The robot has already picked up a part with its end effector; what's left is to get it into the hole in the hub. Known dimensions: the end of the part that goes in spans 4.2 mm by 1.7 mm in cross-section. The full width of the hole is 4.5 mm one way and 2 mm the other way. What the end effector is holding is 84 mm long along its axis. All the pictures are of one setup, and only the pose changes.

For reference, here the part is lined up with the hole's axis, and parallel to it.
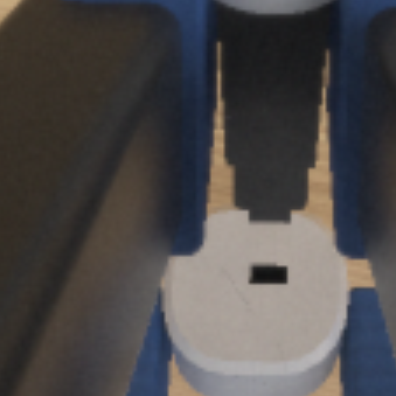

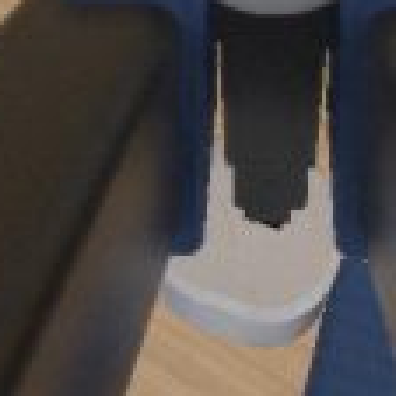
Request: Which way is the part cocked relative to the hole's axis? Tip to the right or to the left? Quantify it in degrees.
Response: 2° right
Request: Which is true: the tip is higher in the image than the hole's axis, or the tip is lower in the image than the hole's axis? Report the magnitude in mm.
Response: 2.2 mm lower
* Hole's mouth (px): [264, 215]
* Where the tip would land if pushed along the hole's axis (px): [266, 236]
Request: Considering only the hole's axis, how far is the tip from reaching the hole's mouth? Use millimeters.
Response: Hard to tell when looking along the axis: probably 4 to 19 mm. A side view would help.

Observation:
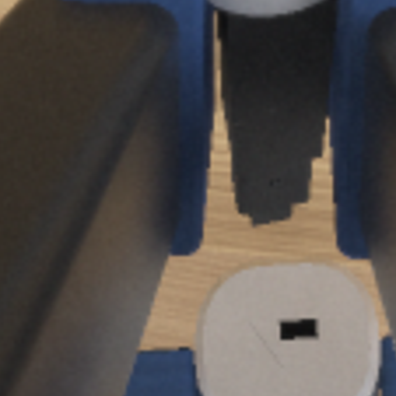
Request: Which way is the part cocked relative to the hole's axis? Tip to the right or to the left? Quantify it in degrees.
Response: 4° left
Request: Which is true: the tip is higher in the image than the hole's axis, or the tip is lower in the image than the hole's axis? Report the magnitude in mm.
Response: 4.6 mm higher
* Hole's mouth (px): [298, 329]
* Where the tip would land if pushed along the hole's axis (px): [283, 287]
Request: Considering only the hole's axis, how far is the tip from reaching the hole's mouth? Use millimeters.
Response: Hard to tell when looking along the axis: probably 20 to 36 mm. A side view would help.

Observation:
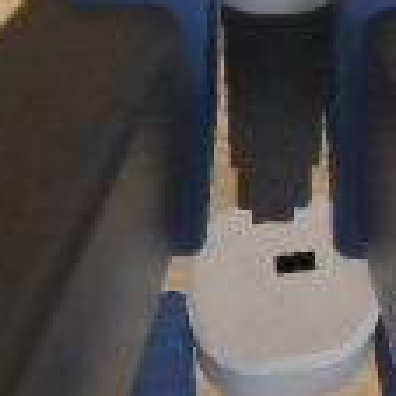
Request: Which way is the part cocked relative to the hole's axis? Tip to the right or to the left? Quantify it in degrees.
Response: 0°
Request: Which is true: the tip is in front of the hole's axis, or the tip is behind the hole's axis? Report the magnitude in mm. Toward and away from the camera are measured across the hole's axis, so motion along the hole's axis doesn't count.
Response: 1.4 mm behind
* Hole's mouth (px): [295, 262]
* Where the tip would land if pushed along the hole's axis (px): [272, 247]
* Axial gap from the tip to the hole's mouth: 10.9 mm

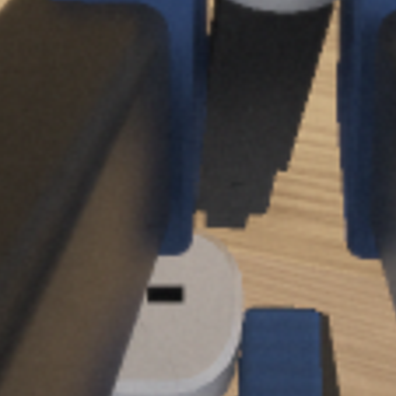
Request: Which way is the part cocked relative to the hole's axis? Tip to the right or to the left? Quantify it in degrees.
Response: 3° left
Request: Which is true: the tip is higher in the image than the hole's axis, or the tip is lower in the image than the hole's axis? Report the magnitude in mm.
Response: 0.1 mm higher
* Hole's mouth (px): [165, 294]
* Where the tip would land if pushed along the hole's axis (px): [221, 294]
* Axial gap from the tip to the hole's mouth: 26.2 mm

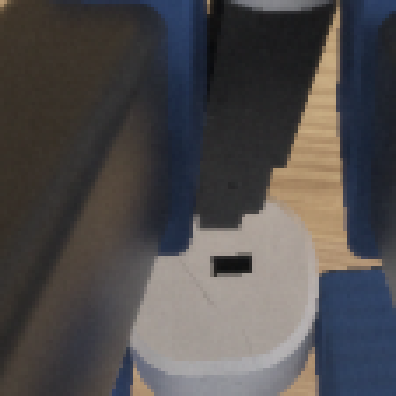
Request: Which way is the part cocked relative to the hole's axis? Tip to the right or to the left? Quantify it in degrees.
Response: 6° left
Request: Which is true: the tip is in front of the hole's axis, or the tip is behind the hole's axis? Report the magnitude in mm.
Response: 1.5 mm behind
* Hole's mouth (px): [231, 265]
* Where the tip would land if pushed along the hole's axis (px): [221, 251]
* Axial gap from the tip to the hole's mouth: 9.8 mm

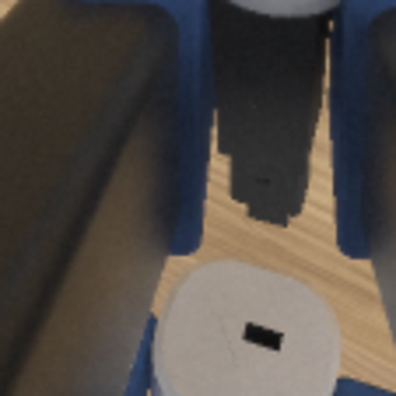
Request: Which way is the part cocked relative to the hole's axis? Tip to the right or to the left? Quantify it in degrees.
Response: 4° right
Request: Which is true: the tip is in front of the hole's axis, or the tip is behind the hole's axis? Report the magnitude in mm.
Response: 3.9 mm behind
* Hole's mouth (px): [262, 336]
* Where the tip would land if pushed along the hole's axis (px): [252, 295]
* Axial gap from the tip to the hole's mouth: 24.7 mm

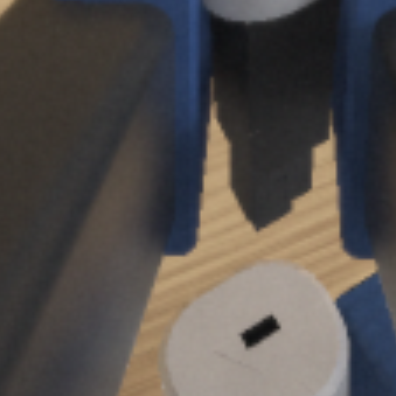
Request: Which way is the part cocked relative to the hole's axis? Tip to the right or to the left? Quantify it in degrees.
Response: 1° left
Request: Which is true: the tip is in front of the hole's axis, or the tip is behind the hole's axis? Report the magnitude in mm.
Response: 1.0 mm behind
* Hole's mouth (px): [260, 331]
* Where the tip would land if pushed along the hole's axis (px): [276, 320]
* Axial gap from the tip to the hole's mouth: 24.6 mm
